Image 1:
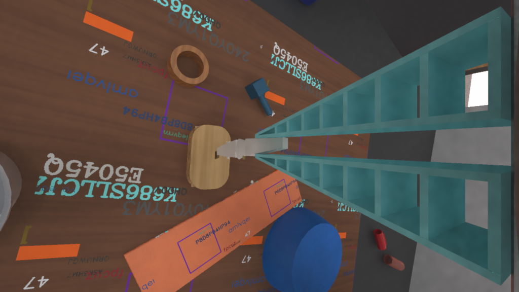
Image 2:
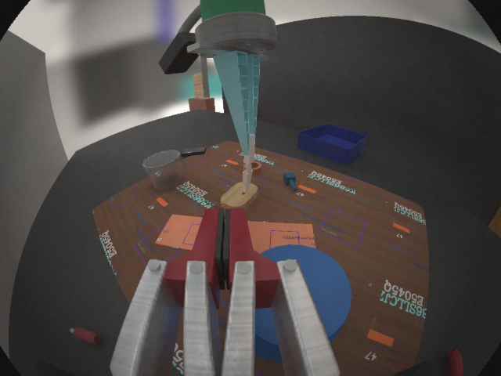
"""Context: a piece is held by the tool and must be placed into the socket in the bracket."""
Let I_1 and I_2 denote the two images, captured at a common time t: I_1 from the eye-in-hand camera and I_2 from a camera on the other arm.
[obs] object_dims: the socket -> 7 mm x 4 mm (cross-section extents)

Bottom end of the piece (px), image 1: (218, 151)
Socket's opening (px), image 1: (217, 155)
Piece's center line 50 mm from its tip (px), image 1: (255, 146)
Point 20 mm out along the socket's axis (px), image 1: (227, 156)
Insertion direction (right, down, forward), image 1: [-0.57, 0.00, 0.82]
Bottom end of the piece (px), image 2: (245, 191)
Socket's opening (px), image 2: (243, 193)
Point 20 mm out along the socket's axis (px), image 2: (242, 180)
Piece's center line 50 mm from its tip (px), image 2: (249, 157)
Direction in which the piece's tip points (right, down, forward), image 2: [-0.10, 0.82, 0.56]
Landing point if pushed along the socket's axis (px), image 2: (245, 192)
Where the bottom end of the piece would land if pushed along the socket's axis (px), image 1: (218, 151)
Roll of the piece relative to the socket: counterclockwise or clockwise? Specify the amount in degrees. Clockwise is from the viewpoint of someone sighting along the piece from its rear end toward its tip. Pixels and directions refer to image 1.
Can't tell exactly from this view: probably between 23° clockwise and 10° counterclockwise. I'd look again from closer, or from another side.
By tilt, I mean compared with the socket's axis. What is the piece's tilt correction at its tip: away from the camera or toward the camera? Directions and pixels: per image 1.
The tip needs 6° away from the camera.
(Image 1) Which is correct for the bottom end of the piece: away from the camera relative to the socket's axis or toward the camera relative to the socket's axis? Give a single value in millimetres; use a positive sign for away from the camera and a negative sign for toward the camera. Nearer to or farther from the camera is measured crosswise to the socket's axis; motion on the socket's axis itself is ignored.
1
